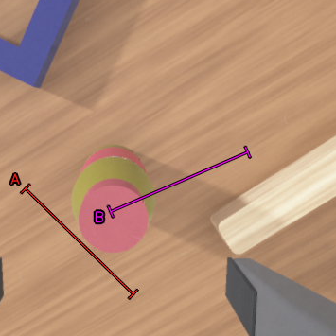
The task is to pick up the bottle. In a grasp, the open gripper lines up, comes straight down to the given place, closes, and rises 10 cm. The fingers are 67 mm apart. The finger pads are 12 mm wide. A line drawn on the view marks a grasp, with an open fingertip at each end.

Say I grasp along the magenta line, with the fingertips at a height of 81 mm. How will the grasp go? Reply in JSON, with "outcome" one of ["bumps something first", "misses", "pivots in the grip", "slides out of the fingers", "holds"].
{"outcome": "bumps something first"}
